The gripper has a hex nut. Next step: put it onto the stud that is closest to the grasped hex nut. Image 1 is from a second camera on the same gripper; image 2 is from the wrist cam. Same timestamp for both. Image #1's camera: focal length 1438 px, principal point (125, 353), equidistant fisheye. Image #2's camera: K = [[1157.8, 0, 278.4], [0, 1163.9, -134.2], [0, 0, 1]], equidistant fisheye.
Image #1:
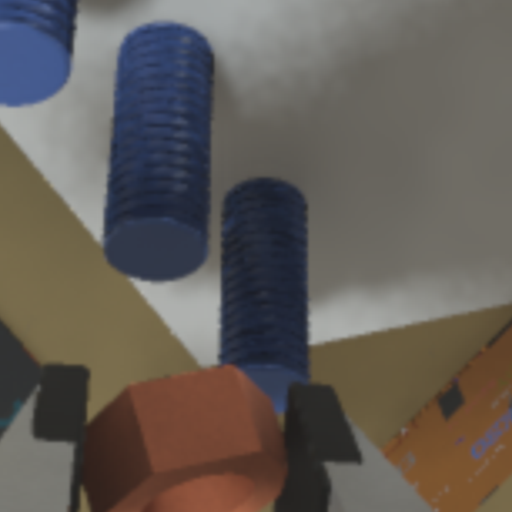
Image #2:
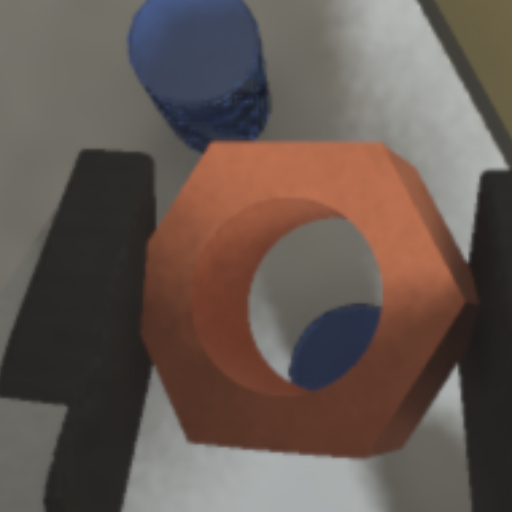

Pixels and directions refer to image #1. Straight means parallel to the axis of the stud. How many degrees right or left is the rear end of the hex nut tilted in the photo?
18° right.
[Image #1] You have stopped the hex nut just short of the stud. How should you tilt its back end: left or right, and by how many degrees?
Left, 18°
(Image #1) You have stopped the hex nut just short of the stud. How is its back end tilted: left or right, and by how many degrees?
Right, 18°
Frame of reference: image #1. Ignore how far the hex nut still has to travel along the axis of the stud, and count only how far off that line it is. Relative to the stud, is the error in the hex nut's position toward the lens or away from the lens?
Away from the lens
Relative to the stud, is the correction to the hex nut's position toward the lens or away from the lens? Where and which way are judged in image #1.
Toward the lens
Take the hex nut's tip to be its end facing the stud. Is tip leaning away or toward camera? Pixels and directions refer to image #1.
toward
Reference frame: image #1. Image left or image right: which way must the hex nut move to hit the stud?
Image left
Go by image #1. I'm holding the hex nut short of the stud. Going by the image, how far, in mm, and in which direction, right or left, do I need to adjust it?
2.7 mm, left
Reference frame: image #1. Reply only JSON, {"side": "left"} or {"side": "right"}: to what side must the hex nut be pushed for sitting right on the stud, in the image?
{"side": "left"}
